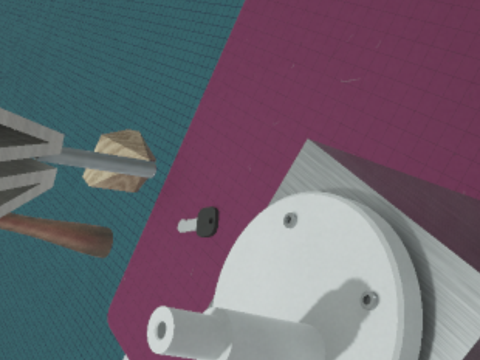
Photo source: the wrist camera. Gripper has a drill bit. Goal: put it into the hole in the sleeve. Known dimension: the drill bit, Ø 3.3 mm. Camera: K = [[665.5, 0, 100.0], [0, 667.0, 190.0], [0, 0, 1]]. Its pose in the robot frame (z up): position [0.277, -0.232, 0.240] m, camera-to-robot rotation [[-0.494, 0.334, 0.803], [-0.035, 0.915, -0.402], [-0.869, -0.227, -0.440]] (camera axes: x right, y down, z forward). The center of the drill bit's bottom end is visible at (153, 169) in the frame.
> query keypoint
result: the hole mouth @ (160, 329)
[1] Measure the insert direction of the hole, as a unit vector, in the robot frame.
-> [0.00, 0.00, -1.00]
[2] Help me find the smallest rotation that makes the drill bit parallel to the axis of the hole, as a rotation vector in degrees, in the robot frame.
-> [3, -7, 0]
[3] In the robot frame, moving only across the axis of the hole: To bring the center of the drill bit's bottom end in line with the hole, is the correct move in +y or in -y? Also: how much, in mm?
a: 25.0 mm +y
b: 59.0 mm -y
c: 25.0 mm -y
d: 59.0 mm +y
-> a
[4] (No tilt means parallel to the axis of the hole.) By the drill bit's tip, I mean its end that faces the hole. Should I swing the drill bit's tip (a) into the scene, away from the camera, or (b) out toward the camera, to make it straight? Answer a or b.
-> a
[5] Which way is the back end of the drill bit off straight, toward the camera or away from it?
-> Away from the camera, by 5°.
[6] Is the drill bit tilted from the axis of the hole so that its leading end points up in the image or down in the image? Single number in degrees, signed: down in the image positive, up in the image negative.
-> -6
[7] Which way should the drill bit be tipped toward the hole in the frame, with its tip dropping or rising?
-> dropping
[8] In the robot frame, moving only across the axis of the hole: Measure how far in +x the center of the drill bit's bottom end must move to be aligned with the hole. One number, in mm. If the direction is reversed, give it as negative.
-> 22.7
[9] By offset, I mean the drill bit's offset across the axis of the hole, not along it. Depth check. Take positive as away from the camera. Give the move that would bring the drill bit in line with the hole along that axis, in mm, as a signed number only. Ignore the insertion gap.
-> +11.8
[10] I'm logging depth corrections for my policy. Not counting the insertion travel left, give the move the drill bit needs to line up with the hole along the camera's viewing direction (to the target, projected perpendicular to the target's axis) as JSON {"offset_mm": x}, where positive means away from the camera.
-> {"offset_mm": 11.8}
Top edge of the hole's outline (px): (162, 321)
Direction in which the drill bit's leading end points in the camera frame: [0.92, 0.13, 0.36]
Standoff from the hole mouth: 17.1 mm
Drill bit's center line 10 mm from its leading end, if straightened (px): (109, 157)
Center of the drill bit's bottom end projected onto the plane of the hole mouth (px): (222, 190)
